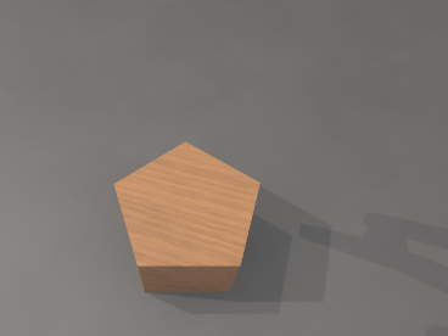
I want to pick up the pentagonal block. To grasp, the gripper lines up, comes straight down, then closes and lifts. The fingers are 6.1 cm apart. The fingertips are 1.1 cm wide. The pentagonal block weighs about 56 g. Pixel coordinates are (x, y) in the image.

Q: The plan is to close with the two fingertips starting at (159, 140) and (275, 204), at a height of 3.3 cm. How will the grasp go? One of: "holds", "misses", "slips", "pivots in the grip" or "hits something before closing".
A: holds
